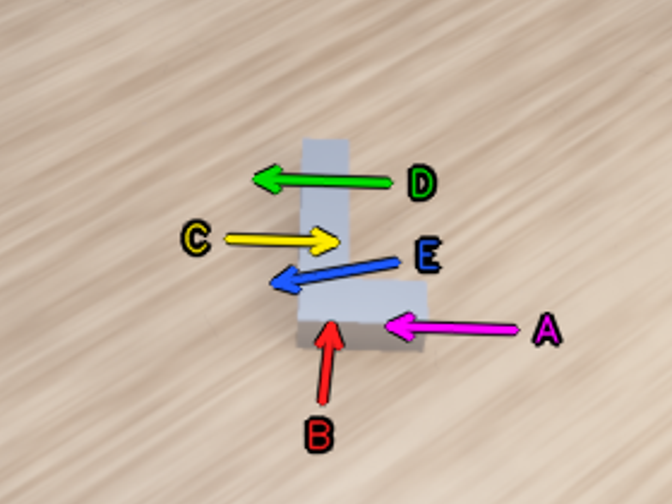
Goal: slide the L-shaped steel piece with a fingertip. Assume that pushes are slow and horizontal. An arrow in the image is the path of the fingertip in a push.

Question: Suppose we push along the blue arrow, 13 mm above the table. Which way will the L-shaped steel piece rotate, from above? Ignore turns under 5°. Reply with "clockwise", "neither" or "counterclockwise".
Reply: clockwise
